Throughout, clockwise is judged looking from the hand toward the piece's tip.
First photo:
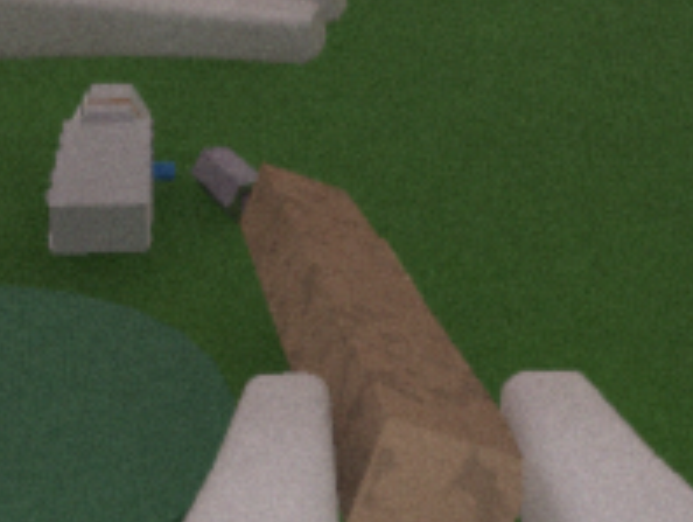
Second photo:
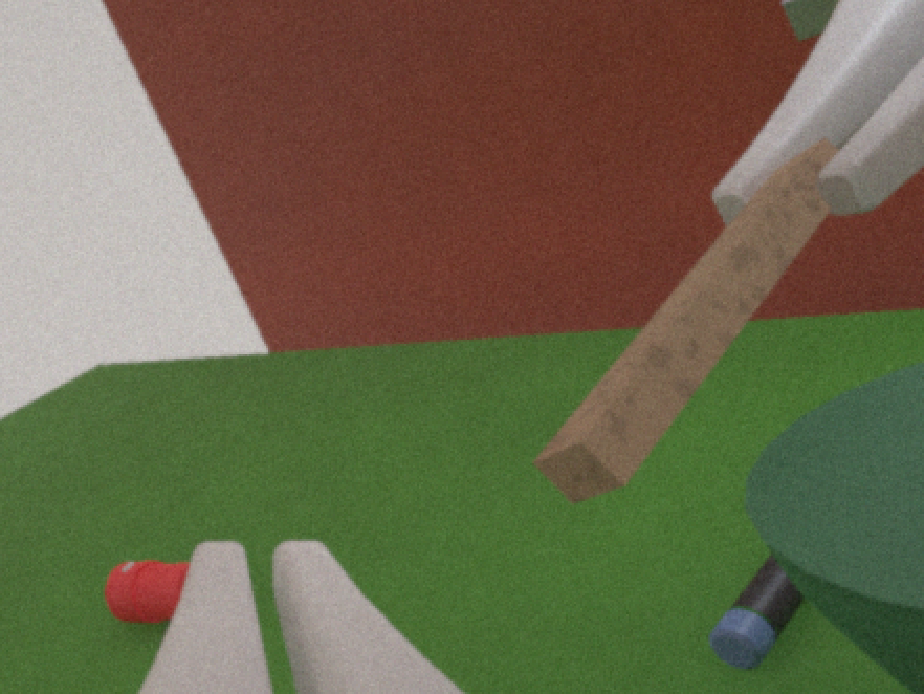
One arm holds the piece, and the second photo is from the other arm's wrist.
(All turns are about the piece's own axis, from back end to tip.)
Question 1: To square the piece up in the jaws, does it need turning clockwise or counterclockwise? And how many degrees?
21° counterclockwise
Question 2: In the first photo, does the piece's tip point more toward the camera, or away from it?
away
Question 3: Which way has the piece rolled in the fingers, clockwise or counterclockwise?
clockwise
